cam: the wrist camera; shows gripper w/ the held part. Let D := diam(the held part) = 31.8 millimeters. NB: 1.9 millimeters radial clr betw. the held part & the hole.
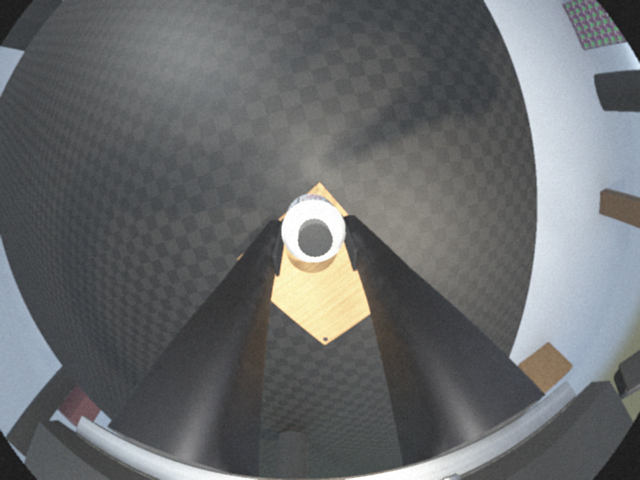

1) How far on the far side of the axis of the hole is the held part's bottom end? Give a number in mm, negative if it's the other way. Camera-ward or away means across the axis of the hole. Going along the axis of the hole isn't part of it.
-23
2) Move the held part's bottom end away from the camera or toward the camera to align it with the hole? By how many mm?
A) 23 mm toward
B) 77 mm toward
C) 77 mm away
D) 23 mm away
D
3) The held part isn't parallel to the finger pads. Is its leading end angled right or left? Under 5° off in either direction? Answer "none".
none
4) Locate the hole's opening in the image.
(311, 249)
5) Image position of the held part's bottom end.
(311, 217)
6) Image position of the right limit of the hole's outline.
(337, 248)
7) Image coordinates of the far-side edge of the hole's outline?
(312, 273)
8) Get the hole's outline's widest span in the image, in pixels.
51
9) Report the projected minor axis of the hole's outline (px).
48
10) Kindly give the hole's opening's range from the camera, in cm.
15.8 cm
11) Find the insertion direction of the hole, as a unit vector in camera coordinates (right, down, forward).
[-0.03, -0.29, 0.96]
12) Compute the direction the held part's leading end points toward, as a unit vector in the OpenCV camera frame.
[-0.05, -0.29, 0.96]
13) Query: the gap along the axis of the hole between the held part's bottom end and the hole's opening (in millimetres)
3
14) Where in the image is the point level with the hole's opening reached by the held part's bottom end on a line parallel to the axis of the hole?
(311, 216)
